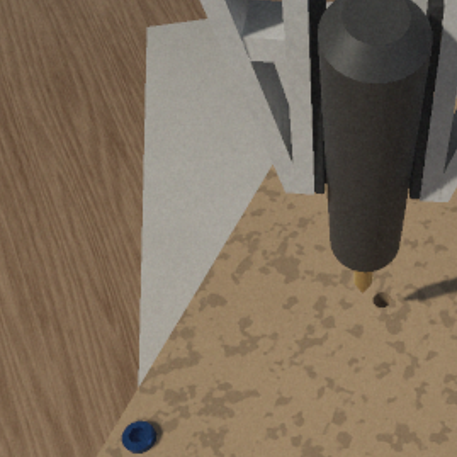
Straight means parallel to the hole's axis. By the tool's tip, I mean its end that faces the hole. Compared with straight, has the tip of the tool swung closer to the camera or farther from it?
farther

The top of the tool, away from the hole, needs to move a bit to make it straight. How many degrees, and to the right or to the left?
4.3° to the left

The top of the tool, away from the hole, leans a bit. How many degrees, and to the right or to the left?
4.3° to the right

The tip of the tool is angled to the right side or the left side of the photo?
It is angled to the left side.

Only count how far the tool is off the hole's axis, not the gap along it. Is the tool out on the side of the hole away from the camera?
No

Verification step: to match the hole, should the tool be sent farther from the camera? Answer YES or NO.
YES

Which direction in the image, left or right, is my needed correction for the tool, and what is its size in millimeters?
Right, 3.1 mm

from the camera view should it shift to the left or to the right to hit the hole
to the right
